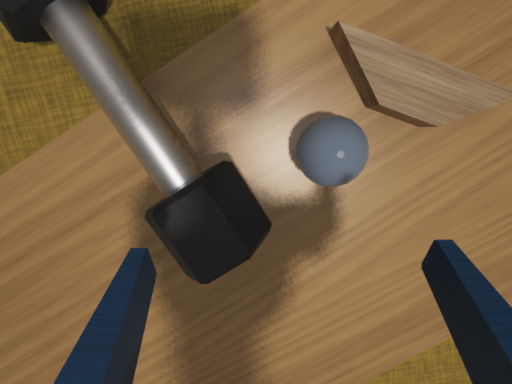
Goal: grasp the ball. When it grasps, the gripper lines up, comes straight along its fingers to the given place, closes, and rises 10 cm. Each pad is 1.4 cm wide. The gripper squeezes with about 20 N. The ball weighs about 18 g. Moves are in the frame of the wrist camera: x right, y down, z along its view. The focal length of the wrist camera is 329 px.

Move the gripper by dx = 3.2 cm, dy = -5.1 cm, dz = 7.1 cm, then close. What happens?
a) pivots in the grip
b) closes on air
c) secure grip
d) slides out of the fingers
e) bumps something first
c
